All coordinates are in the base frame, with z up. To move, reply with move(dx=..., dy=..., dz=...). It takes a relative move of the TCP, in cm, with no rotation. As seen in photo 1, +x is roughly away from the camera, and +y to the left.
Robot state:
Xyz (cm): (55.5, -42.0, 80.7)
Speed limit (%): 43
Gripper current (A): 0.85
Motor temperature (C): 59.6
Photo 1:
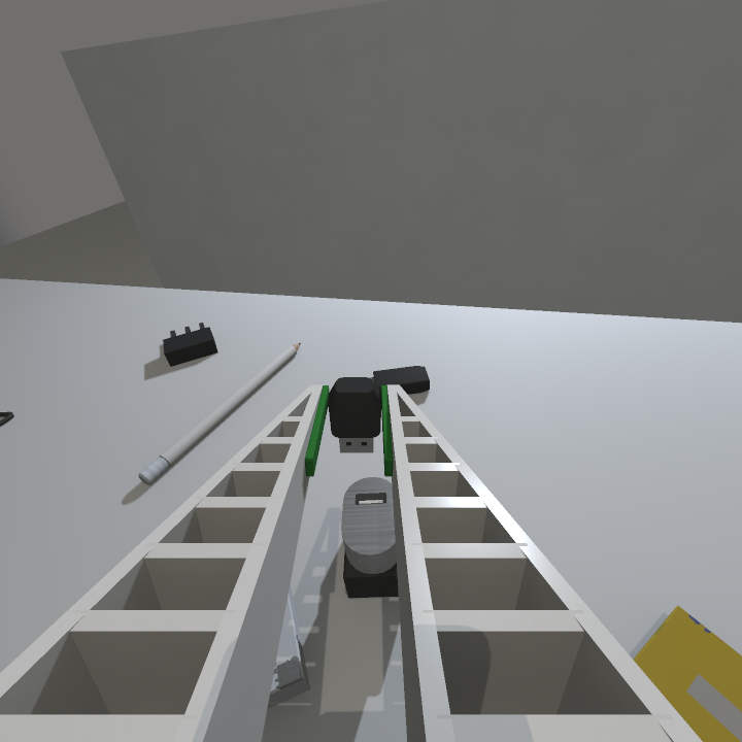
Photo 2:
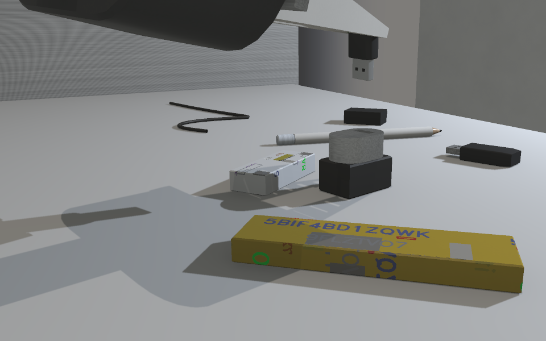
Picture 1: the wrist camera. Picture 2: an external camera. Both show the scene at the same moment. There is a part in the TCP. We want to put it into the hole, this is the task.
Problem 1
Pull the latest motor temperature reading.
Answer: 59.6 C
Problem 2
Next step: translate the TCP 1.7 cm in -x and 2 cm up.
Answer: move(dx=-1.7, dy=0.0, dz=2.0)
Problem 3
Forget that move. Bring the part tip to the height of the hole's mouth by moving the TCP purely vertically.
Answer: move(dx=0.0, dy=0.0, dz=-3.0)
